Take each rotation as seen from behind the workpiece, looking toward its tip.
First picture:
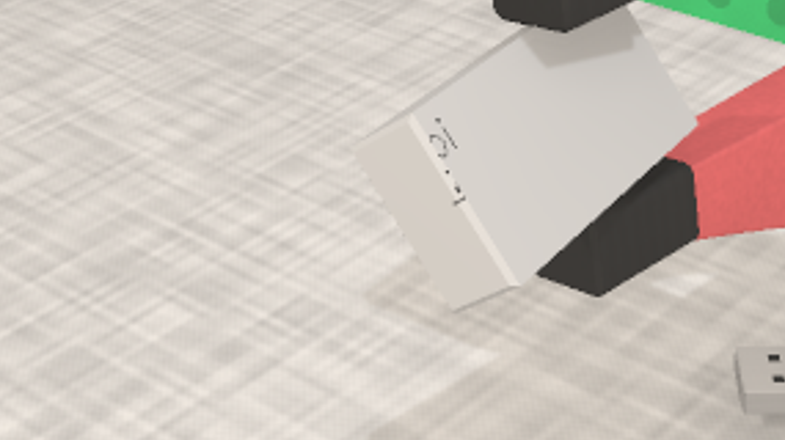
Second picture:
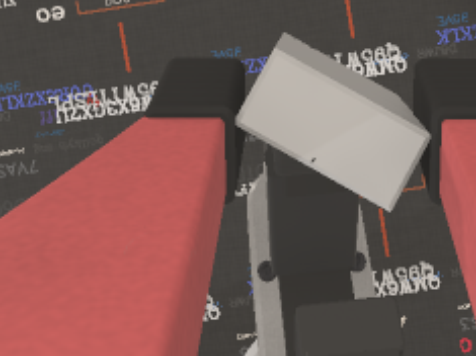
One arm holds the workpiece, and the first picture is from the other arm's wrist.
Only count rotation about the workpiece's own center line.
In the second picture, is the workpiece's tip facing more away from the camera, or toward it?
away
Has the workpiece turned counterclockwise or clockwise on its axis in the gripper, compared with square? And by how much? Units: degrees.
clockwise, 29 degrees
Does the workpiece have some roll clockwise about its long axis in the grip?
yes
